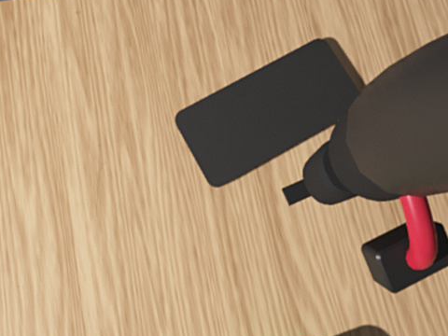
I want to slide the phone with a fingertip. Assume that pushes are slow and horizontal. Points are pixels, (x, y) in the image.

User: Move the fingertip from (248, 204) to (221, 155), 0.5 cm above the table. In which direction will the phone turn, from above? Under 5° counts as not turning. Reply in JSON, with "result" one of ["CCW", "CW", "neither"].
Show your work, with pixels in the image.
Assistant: In the image, it goes mostly up.
The center of mass is at (269, 110).
The push's line passes left of the center of mass.
Pushing up, left of the center of mass, turns it clockwise.
Answer: {"result": "CW"}
